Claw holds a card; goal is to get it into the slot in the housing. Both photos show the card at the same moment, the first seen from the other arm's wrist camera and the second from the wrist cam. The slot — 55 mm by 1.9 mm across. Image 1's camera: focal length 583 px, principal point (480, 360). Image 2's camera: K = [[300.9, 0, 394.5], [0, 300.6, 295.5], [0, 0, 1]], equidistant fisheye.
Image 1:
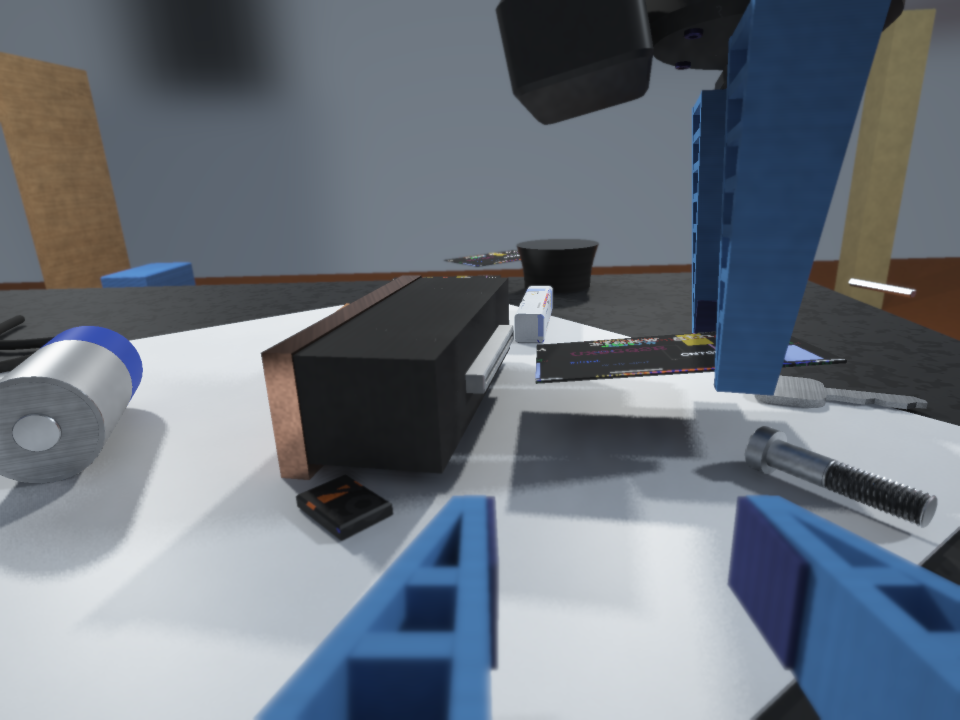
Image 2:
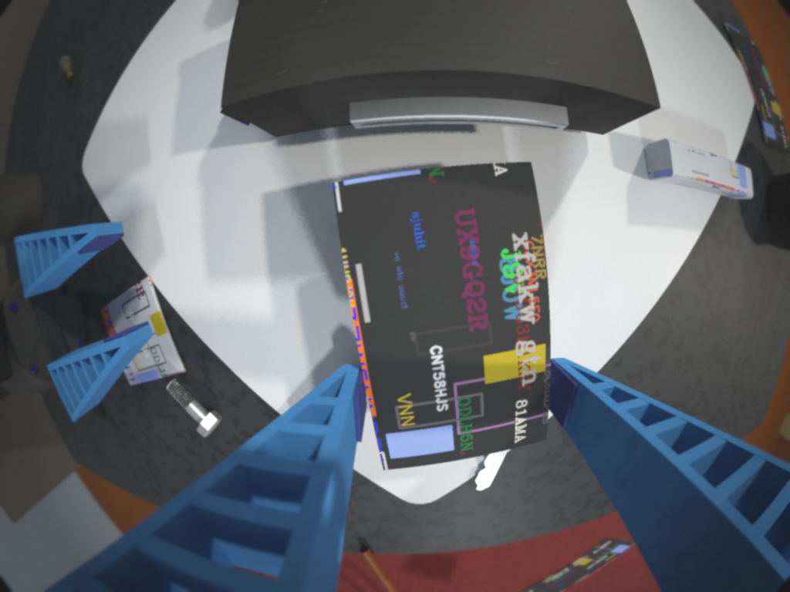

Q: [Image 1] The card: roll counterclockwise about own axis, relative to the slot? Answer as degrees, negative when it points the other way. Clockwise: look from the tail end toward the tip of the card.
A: -5

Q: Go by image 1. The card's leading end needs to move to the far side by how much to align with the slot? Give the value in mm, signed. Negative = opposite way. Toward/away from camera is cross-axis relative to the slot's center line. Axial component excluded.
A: 7.7

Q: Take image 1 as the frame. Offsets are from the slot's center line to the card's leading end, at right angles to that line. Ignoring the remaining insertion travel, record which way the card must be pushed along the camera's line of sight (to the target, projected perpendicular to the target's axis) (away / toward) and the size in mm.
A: Away, 7.7 mm

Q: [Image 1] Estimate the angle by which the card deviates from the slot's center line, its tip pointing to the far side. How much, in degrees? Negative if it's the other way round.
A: -5
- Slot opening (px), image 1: (501, 355)
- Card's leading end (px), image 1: (536, 361)
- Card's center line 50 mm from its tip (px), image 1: (688, 350)
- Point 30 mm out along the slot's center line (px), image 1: (586, 357)
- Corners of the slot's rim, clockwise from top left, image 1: (512, 332), (512, 336), (486, 384), (485, 378)
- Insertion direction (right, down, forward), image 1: [-0.98, -0.03, 0.21]
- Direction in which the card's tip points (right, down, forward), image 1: [-0.99, 0.07, 0.12]
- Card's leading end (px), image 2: (436, 167)
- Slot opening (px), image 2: (463, 120)
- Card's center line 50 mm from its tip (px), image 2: (461, 355)
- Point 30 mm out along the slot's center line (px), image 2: (468, 230)
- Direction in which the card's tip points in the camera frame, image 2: [-0.15, -0.98, -0.13]
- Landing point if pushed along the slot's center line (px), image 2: (433, 119)
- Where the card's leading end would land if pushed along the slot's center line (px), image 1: (497, 360)

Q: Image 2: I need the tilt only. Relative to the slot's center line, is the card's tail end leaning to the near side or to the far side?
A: Near side
